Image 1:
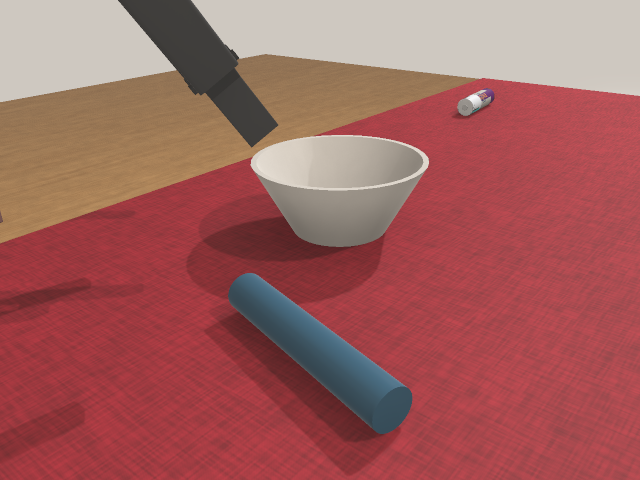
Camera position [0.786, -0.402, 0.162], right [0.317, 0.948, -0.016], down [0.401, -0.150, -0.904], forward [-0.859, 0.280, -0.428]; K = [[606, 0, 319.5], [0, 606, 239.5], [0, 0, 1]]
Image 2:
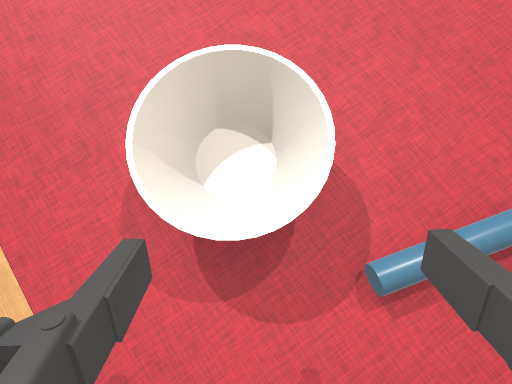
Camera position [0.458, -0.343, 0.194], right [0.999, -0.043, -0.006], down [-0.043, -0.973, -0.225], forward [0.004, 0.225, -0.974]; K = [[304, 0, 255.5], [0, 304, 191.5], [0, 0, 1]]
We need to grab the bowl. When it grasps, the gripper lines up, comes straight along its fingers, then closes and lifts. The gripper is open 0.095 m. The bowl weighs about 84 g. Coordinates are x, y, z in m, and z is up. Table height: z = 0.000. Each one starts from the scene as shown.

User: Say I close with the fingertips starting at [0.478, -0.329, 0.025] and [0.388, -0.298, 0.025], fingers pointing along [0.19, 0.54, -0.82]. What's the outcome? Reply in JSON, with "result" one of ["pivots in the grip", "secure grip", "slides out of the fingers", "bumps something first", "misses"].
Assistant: {"result": "slides out of the fingers"}

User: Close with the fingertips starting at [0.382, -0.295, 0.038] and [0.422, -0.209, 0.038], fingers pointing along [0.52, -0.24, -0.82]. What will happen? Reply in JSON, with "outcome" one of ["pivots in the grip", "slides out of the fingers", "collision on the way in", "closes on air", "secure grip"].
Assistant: {"outcome": "slides out of the fingers"}
